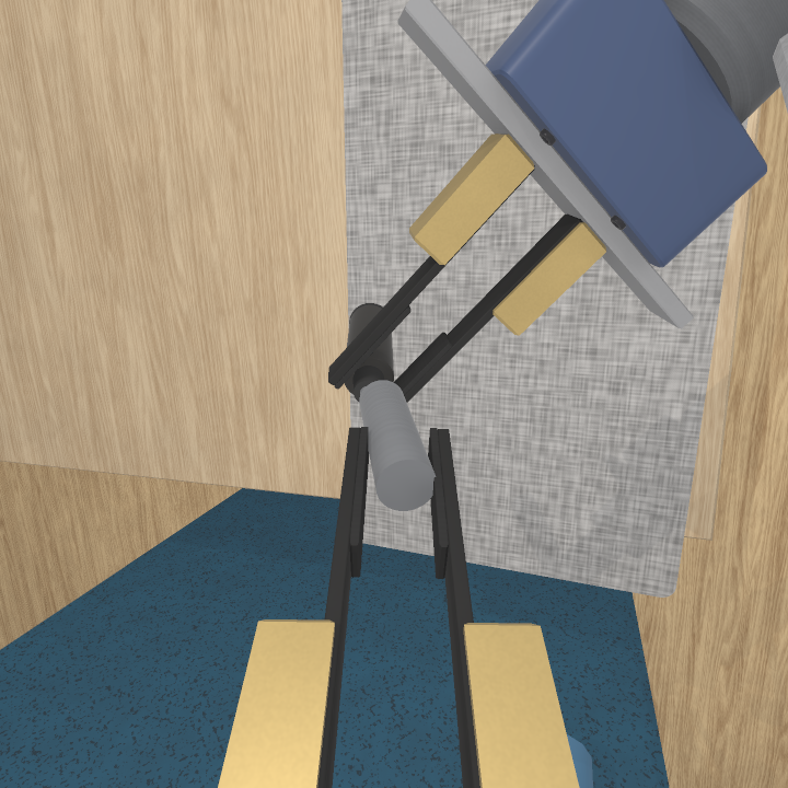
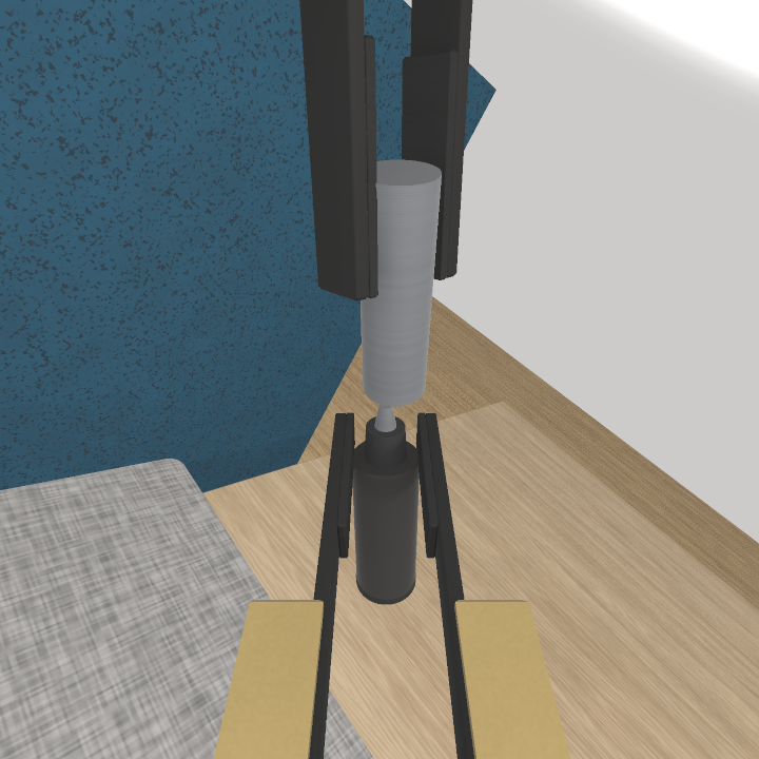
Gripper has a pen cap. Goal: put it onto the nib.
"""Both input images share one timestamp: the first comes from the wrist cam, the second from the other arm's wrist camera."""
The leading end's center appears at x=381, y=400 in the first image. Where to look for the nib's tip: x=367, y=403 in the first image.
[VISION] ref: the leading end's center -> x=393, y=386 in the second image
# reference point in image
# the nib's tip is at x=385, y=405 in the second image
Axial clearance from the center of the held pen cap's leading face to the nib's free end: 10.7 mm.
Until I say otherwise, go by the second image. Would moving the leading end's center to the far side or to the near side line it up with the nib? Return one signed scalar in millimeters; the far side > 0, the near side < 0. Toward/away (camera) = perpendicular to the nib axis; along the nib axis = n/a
+9.1
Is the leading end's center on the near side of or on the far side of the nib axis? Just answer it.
near side
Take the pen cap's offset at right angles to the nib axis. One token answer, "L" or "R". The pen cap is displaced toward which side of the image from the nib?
R
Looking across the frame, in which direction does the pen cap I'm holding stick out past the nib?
To the right.
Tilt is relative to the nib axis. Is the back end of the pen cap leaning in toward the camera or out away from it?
toward
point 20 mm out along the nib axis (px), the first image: x=366, y=438
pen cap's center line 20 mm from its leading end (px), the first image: x=390, y=430
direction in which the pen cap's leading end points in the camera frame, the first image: [-0.14, -0.41, 0.90]
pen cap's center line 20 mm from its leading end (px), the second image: x=395, y=312
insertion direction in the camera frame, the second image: [0.01, 0.88, 0.48]
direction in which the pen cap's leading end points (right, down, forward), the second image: [0.00, 0.77, 0.64]
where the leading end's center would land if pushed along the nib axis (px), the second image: x=393, y=425
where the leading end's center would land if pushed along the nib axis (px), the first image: x=381, y=383
